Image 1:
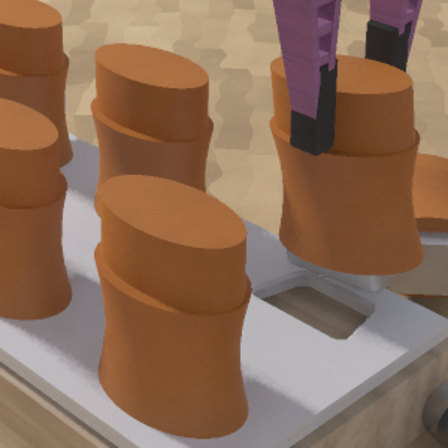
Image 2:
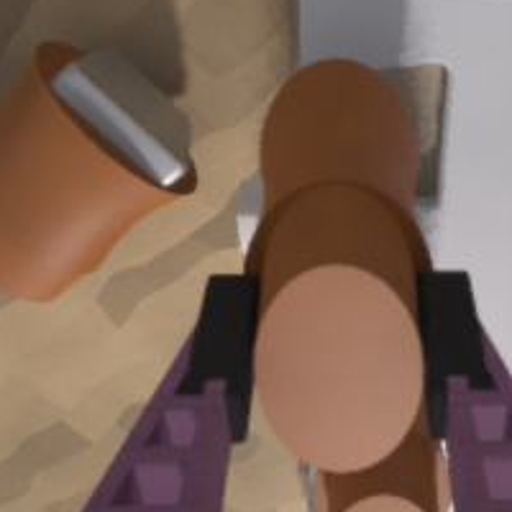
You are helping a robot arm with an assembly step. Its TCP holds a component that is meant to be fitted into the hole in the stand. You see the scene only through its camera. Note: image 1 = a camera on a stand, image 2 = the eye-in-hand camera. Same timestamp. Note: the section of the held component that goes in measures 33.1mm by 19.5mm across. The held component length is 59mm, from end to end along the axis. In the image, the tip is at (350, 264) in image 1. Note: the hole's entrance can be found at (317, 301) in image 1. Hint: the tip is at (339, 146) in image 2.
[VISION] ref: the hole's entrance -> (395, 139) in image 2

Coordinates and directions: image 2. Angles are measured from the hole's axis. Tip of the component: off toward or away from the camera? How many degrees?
Toward, 5.6°
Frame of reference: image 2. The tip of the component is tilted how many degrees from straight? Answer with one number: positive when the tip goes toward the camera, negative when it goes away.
+5.6°
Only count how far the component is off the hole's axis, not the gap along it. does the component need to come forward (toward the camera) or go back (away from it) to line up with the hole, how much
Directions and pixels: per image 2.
back, 2.3 mm
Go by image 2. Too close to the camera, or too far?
Too close.
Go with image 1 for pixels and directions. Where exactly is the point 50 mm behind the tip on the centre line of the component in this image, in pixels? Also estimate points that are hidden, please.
(340, 104)
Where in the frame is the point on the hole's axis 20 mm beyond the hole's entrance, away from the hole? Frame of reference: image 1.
(320, 240)
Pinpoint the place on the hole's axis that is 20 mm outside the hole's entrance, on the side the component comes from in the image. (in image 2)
(395, 189)
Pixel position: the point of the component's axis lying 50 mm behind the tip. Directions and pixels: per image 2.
(339, 333)
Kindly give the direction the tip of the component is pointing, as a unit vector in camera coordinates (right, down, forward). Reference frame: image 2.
[-0.02, -0.64, 0.77]
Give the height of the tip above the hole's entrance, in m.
0.0084 m
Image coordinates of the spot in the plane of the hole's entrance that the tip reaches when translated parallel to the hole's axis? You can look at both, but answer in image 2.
(341, 127)
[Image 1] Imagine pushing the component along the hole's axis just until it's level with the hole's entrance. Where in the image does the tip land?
(348, 289)
